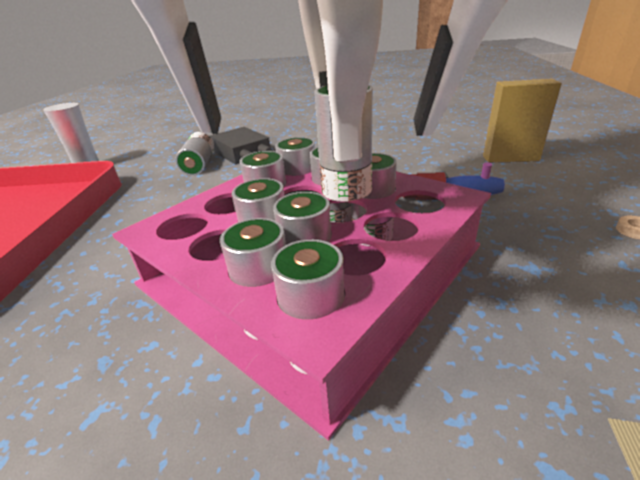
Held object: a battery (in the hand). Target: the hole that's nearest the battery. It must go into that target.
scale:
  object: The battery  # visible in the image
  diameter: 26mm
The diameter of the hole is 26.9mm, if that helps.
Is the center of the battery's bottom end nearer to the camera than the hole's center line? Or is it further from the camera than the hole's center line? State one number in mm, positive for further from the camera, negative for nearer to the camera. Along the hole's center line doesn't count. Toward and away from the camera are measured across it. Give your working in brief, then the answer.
Leading end at (346, 189), hole at (341, 209)
Gap along the axis ≈ 11.0 mm
Pushed straight in, it lands at (346, 208)
Its miss has a component of 0.9 px further from the camera
Scale that way ≈ 0.91 px/mm
Offset = 0.9 / 0.91 = 1.0 mm
Answer: +1.0
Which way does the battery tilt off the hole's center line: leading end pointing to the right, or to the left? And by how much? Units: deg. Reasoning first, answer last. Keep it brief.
Leading end at (346, 189)
10 mm back along its center line: (345, 172)
If it were straight, that would be at (345, 172)
The difference has a component of 0.0 px to the right
At about 1.98 px/mm, that's 0.0 / 1.98 = 0.0 mm
Its top leans asin(0.0 / 10) = 0° that way
Answer: 0°
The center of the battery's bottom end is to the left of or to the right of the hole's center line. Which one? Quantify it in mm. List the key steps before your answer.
Leading end at (346, 189), hole at (341, 209)
Gap along the axis ≈ 11.0 mm
Pushed straight in, it lands at (346, 208)
Its miss has a component of 5.1 px to the right
Scale that way ≈ 1.86 px/mm
Offset = 5.1 / 1.86 = 2.7 mm
Answer: 2.7 mm right
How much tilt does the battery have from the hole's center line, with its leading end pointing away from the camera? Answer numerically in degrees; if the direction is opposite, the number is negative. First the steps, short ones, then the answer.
Leading end at (346, 189)
10 mm back along its center line: (345, 172)
If it were straight, that would be at (345, 172)
The difference has a component of 0.0 px nearer to the camera
At about 0.8 px/mm, that's 0.0 / 0.8 = 0.0 mm
Its top leans asin(0.0 / 10) = 0° that way
Answer: 0
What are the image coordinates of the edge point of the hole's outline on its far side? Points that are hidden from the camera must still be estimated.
(341, 197)
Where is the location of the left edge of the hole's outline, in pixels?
(316, 210)
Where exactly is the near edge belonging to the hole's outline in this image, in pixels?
(342, 222)
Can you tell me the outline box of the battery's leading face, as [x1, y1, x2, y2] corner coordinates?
[321, 179, 371, 201]
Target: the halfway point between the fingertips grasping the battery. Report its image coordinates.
(339, 146)
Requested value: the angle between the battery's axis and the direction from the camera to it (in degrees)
64
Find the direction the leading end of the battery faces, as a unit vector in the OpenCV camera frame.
[0.07, 0.83, 0.55]
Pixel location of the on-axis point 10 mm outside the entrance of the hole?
(341, 192)
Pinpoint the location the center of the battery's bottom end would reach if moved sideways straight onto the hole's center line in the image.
(341, 190)
